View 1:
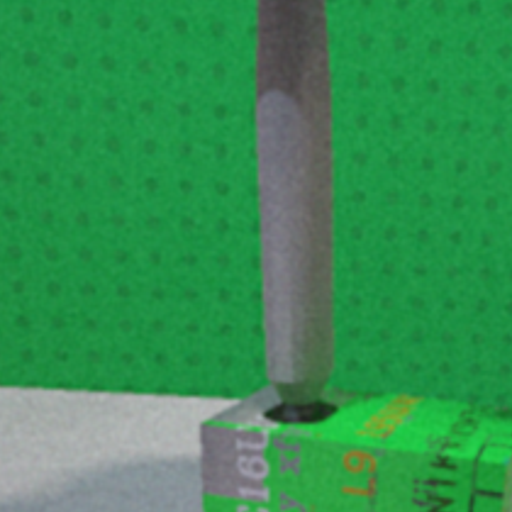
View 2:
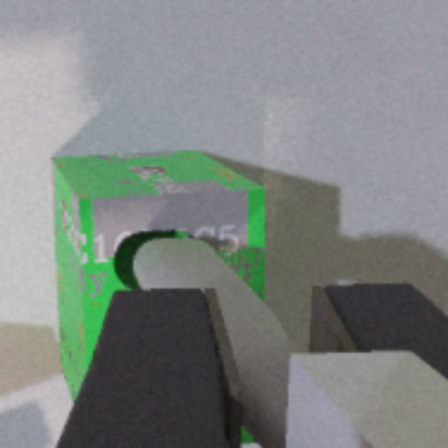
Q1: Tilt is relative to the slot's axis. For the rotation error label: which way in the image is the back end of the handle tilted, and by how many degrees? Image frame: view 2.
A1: Left, 3°
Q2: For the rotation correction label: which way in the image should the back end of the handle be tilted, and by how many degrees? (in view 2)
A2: Right, 3°
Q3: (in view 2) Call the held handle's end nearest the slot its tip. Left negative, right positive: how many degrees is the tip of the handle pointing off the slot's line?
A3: 3°
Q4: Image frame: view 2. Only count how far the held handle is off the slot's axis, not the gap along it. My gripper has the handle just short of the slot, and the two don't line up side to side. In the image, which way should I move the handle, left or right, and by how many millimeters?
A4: Left, 1.6 mm
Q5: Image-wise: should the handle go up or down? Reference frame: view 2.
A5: Down
